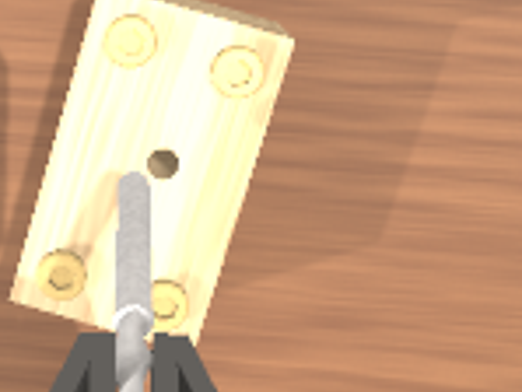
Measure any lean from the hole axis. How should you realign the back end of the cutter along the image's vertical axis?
Tilt it up
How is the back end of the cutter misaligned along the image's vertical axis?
Tilted down
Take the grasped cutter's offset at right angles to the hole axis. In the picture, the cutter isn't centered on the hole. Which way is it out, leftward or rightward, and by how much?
Leftward, 3.6 mm
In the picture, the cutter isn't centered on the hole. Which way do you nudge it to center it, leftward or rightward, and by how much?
Rightward, 3.6 mm
